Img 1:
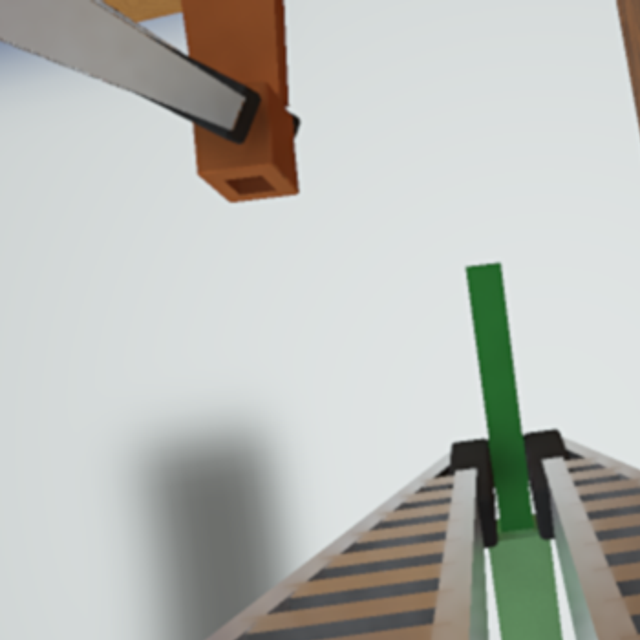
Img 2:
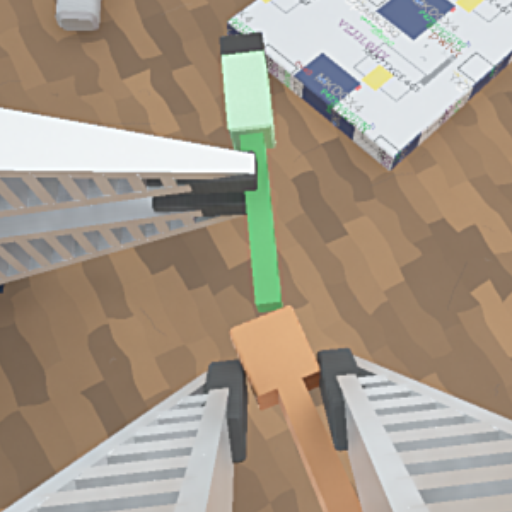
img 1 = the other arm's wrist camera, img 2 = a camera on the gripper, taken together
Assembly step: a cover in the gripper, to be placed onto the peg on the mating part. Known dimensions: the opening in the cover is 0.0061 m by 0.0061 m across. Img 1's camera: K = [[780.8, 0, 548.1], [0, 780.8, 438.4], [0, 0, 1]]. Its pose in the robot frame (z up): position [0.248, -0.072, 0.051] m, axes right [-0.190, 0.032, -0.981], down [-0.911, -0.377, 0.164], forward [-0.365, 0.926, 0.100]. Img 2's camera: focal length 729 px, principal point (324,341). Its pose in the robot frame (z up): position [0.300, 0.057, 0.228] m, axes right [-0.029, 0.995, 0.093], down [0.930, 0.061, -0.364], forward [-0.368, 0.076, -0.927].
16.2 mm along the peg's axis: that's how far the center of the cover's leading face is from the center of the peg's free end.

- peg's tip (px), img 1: (483,264)
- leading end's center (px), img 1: (250,185)
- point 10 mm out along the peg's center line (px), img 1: (474,200)
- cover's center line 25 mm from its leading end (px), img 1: (236,34)
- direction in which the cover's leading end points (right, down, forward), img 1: [0.12, 0.99, -0.07]
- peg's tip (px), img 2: (269,307)
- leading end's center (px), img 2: (261,327)
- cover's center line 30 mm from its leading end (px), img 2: (327,477)
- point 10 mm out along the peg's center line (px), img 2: (273,347)
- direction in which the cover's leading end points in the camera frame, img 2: [-0.40, -0.88, 0.26]
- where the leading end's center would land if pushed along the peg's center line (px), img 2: (254,246)
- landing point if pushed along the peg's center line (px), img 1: (270,289)
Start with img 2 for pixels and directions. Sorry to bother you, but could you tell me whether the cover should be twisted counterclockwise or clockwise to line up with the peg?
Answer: Counterclockwise
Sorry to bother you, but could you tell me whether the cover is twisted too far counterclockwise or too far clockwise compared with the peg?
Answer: Clockwise
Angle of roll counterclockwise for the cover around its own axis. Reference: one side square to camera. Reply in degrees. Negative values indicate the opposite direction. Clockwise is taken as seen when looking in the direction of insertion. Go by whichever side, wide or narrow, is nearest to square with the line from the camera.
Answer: -4
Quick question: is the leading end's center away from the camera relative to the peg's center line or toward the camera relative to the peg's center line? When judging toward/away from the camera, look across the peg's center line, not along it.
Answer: toward
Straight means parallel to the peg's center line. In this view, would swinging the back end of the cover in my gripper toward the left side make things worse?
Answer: No
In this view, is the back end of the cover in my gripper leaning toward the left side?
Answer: No
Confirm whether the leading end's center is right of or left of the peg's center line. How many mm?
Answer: left, 2.0 mm
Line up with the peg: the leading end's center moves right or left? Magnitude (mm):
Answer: right, 2.0 mm
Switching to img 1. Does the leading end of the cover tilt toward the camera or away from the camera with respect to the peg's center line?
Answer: toward
